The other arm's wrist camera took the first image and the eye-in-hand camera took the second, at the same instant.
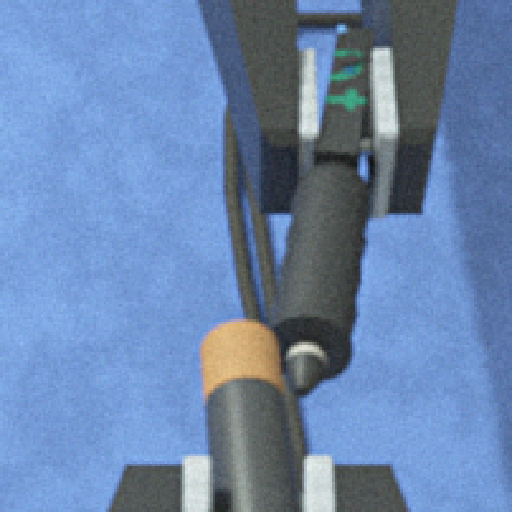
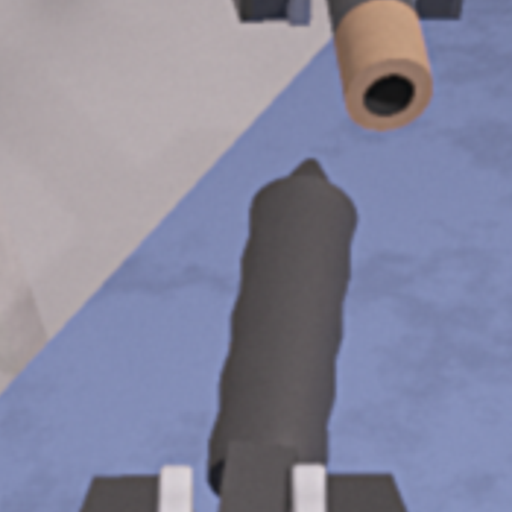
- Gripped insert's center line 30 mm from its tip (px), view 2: (264, 473)

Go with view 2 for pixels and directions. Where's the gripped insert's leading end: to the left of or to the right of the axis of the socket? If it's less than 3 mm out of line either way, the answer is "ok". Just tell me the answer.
Left

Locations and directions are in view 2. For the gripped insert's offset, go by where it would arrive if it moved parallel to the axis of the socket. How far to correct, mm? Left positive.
-7.0 mm
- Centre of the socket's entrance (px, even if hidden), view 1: (239, 350)

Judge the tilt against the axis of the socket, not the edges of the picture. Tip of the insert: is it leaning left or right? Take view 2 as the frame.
Right.
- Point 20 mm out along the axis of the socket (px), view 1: (224, 210)
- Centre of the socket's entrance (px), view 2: (389, 95)
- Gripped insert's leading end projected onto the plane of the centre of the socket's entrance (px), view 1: (302, 394)
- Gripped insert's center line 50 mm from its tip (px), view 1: (348, 101)
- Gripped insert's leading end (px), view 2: (311, 164)

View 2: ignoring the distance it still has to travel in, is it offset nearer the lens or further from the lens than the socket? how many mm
further from the lens, 4.7 mm

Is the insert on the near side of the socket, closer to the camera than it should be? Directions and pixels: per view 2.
No
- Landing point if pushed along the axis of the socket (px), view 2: (310, 162)
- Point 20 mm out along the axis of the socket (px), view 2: (431, 294)
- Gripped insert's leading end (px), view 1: (301, 392)

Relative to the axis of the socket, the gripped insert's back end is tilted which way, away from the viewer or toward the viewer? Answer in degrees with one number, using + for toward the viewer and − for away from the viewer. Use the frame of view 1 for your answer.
-2.0

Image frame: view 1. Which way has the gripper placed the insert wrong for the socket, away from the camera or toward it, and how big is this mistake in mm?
Away from the camera, 6.7 mm.

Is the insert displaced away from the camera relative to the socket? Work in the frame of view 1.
Yes
